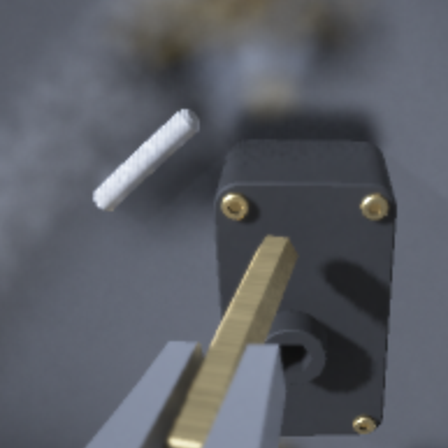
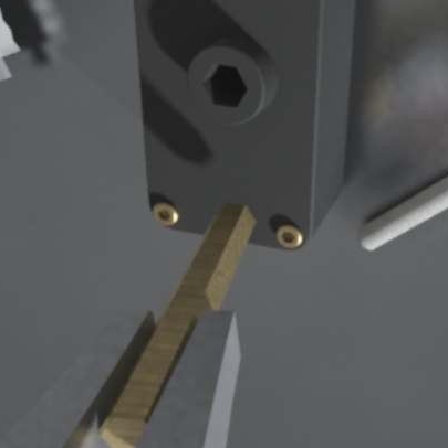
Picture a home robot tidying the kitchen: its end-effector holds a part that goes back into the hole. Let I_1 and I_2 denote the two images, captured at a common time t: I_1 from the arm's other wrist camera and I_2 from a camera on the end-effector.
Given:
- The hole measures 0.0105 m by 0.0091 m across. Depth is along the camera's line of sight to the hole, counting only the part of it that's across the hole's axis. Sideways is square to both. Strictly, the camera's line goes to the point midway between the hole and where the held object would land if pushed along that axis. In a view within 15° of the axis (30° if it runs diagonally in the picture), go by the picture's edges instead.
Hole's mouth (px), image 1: (292, 358)
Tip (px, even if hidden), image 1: (278, 252)
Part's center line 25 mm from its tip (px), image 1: (251, 312)
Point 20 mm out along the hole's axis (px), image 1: (292, 412)
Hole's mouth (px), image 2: (224, 85)
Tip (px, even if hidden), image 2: (235, 218)
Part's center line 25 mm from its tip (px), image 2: (207, 277)
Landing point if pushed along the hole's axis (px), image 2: (237, 216)
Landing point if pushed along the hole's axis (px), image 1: (278, 249)

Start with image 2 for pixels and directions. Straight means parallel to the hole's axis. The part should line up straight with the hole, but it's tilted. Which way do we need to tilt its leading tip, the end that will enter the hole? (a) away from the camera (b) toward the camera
b

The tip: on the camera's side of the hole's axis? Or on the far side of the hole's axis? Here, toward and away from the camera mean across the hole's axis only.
Far side

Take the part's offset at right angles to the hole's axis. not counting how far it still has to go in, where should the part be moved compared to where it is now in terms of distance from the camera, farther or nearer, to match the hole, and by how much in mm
nearer, 21 mm

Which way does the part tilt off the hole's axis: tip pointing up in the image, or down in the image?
Up

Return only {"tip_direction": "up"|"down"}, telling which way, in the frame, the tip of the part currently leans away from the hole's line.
{"tip_direction": "up"}

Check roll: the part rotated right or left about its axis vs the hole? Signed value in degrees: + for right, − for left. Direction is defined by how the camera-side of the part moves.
1

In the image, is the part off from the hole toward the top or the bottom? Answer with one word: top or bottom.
bottom

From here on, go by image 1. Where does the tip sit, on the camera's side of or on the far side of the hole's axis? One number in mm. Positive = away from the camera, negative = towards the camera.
-31

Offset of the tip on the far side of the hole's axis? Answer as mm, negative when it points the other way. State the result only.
-31
